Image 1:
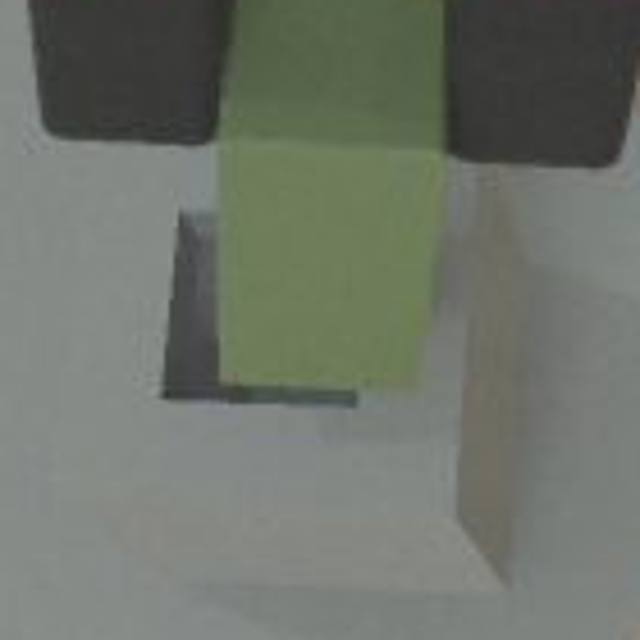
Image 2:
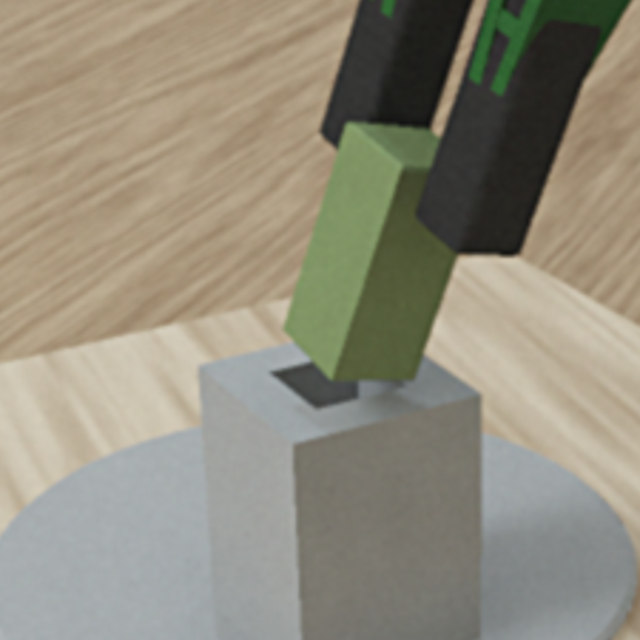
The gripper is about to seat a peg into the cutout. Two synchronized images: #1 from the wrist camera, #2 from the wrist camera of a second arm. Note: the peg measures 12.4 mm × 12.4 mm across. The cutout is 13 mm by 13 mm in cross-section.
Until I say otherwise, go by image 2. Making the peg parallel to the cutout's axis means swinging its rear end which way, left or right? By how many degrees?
Left, 18 degrees
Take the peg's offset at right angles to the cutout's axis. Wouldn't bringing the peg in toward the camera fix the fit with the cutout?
No
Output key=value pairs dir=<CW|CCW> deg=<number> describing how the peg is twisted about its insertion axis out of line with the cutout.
dir=CCW deg=3
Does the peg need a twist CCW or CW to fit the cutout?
It needs a 3° twist CW.
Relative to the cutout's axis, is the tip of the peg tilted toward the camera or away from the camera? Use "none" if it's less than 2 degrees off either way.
none
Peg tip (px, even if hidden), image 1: (323, 305)
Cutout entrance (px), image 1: (266, 307)
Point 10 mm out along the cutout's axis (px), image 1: (237, 268)
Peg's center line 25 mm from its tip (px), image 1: (335, 89)
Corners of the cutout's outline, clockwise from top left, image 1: (178, 210), (371, 215), (357, 407), (160, 400)
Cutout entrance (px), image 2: (337, 379)
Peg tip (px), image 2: (347, 357)
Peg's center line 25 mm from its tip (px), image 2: (408, 173)
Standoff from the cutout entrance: 5.0 mm
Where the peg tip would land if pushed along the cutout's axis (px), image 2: (348, 394)
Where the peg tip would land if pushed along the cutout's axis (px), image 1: (335, 324)
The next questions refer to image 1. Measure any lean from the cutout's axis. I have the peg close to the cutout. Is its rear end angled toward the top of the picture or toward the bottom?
Top
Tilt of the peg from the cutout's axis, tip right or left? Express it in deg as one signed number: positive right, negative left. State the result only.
-10
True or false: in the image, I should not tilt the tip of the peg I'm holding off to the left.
True
